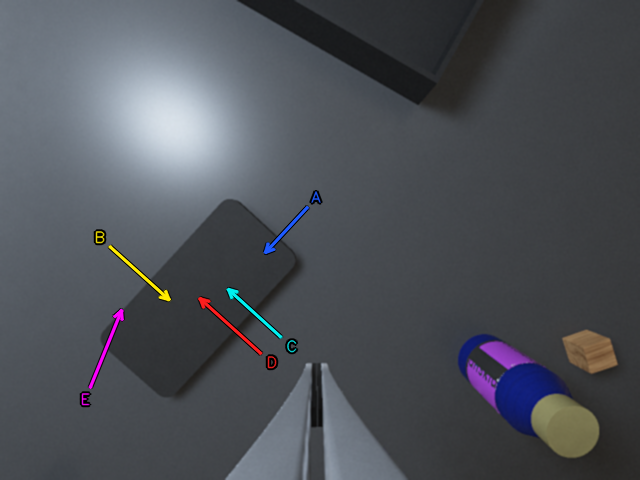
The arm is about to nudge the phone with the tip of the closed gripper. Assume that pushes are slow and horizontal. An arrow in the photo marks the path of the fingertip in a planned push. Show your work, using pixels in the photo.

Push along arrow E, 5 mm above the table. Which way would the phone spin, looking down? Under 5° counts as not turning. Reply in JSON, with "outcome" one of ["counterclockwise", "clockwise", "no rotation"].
Center of mass: (199, 298)
Path: (90, 387) to (121, 310)
Looking along the push, its line passes 55 mm left of the center of mass.
Pushing on the left turns it clockwise.
Answer: {"outcome": "clockwise"}
